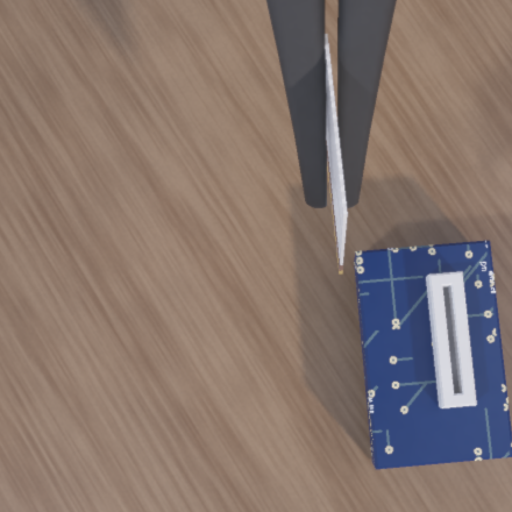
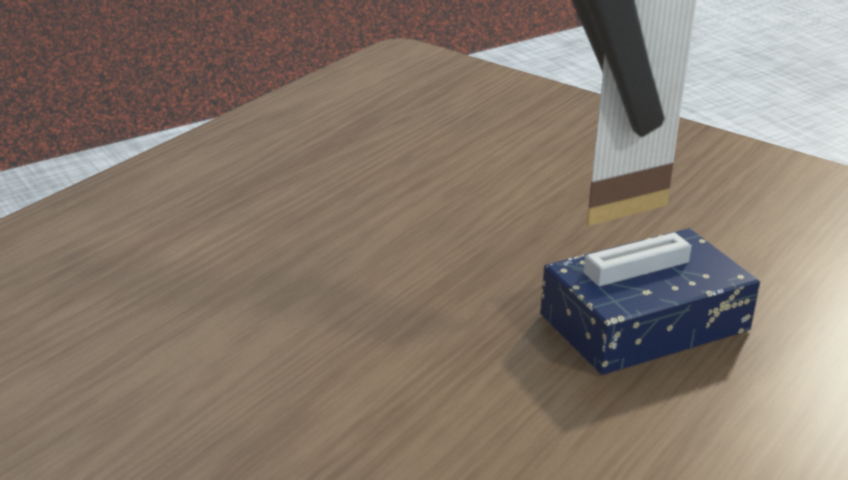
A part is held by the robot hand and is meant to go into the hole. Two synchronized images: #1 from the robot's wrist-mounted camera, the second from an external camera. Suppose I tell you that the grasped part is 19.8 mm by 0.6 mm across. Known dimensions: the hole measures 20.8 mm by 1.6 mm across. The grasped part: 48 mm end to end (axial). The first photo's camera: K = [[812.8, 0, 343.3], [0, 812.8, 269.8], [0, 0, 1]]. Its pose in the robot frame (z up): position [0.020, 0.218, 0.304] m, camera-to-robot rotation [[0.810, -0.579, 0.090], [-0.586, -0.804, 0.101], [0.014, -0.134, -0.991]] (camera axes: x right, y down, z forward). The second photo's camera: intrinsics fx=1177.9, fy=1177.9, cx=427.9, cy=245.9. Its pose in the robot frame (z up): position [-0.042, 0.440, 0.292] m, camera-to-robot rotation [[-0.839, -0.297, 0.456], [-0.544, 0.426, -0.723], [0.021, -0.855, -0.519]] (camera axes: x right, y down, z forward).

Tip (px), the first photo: (334, 214)
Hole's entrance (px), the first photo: (452, 338)
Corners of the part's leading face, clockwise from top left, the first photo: (326, 157), (330, 157), (342, 272), (338, 272)
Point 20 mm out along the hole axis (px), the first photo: (470, 332)
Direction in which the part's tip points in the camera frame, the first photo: [-0.01, 0.13, 0.99]
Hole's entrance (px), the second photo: (638, 249)
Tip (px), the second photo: (627, 214)
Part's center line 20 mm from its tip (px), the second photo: (638, 126)
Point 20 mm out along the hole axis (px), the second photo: (648, 174)
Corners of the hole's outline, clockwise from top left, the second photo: (600, 257), (672, 238), (676, 241), (604, 260)
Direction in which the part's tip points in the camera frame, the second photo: [-0.02, 0.85, 0.52]
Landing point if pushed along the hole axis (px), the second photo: (614, 316)
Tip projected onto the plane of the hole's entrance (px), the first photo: (334, 240)
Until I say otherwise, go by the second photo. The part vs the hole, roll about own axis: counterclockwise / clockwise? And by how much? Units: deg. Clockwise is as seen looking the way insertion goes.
1° counterclockwise
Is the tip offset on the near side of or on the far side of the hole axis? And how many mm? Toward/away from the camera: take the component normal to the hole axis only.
30 mm to the near side
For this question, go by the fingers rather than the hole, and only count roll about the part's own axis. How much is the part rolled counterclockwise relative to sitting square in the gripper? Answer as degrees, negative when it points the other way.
6
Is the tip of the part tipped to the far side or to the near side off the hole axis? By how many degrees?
0°
